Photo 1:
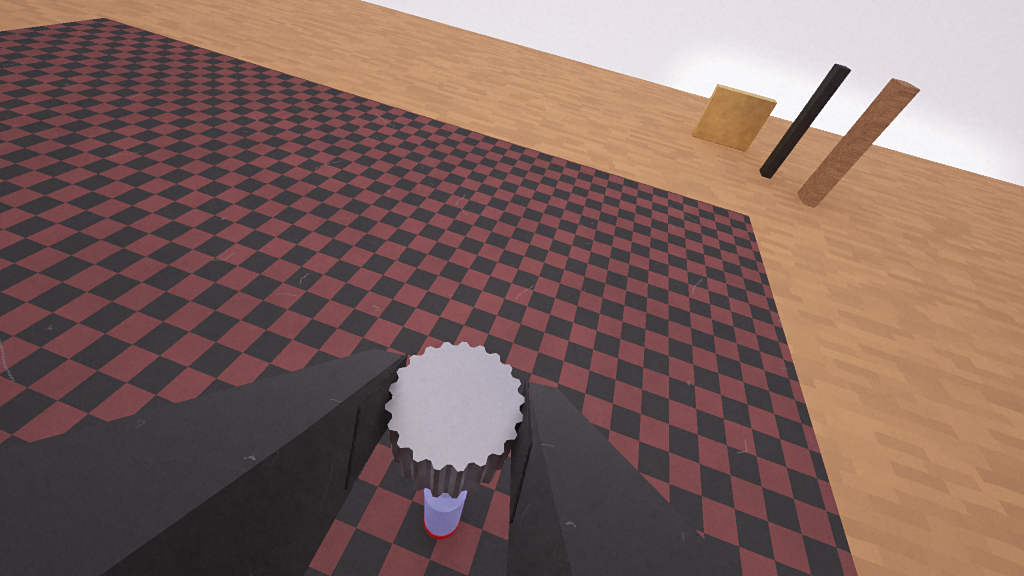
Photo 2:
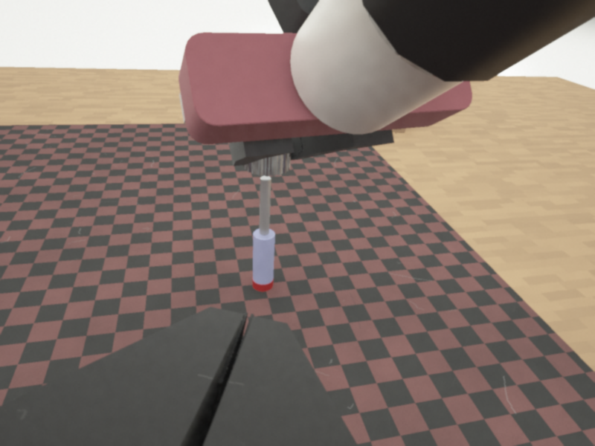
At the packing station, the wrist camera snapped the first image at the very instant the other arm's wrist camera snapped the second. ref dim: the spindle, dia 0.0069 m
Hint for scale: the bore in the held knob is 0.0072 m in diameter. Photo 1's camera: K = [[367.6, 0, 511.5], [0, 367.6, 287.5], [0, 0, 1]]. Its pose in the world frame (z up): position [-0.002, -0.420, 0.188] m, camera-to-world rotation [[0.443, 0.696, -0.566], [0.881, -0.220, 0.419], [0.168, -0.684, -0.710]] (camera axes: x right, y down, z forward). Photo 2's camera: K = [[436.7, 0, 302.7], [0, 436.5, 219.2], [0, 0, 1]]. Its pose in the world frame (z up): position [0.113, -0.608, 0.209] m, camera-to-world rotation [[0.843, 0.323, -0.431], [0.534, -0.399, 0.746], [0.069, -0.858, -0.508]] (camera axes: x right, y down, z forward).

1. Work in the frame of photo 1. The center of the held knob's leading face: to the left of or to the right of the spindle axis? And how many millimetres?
left, 0.2 mm
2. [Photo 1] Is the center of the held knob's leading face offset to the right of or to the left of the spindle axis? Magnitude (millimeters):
left, 0.2 mm
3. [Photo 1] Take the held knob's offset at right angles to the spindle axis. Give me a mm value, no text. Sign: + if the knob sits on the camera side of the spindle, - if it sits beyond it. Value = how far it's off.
1.6
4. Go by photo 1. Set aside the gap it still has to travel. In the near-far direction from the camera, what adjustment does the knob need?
Move it farther from the camera.
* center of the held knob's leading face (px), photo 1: [452, 433]
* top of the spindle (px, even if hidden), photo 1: [452, 439]
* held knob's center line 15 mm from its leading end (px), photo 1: [456, 405]
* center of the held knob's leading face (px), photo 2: [266, 166]
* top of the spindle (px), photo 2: [265, 177]
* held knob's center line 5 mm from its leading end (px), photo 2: [267, 159]
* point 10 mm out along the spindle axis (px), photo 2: [266, 163]
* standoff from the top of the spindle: 8.3 mm
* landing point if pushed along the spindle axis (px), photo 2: [266, 178]
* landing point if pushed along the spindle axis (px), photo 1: [451, 445]
